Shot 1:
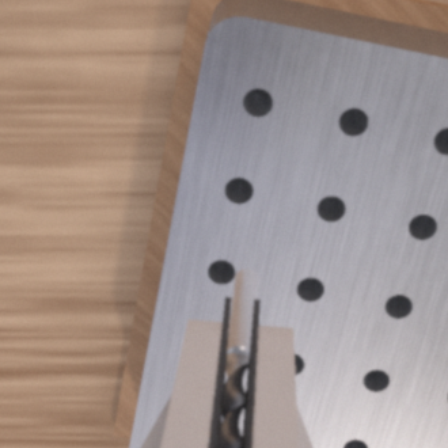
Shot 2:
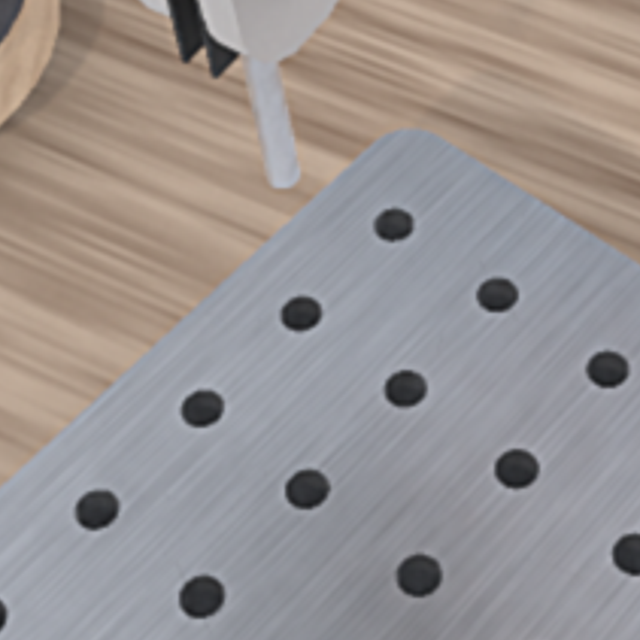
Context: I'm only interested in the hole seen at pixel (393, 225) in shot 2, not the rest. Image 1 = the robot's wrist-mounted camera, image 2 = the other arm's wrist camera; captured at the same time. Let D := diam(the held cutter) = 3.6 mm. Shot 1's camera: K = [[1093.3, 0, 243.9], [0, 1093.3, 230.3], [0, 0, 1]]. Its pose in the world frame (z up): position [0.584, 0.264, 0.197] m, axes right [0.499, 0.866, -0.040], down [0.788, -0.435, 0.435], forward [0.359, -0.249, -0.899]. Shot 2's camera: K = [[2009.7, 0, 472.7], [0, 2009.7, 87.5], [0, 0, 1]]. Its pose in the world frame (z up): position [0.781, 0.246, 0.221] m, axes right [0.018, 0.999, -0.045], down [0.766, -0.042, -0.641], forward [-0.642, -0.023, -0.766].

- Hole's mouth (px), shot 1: [258, 102]
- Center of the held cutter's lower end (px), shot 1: [247, 278]
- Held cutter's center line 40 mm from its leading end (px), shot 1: [231, 437]
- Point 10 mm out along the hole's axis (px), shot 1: [256, 123]
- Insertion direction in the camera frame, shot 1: [0.04, -0.44, 0.90]
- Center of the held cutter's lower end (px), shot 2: [283, 177]
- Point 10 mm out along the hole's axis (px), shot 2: [387, 175]
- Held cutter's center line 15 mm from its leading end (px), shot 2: [265, 87]
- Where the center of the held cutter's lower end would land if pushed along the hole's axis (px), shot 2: [313, 330]
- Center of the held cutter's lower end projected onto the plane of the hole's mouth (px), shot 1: [253, 197]
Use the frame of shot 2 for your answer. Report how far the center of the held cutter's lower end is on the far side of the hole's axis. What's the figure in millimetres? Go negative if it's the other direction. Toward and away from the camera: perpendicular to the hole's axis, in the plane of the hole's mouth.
-13.4
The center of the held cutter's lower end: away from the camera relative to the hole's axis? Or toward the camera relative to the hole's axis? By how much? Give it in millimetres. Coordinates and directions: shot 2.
Toward, 13.4 mm
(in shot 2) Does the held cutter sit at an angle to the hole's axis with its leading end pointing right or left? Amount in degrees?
0°
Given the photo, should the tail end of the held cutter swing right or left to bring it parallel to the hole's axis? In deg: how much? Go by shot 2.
0°
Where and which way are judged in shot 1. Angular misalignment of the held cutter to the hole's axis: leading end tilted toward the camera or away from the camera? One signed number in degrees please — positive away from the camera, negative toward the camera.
0
